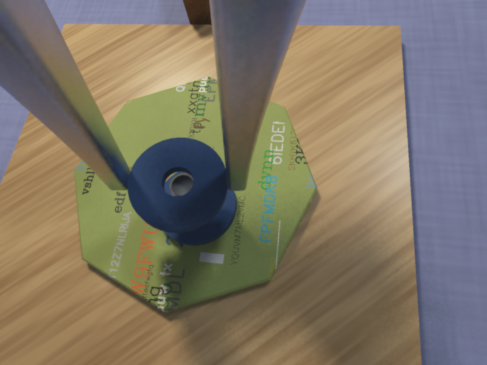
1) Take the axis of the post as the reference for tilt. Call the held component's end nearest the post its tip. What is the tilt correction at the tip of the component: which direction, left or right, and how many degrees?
Right, 6°
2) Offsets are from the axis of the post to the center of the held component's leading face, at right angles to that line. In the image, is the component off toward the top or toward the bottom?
Bottom
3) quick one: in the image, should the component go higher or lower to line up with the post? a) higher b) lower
a
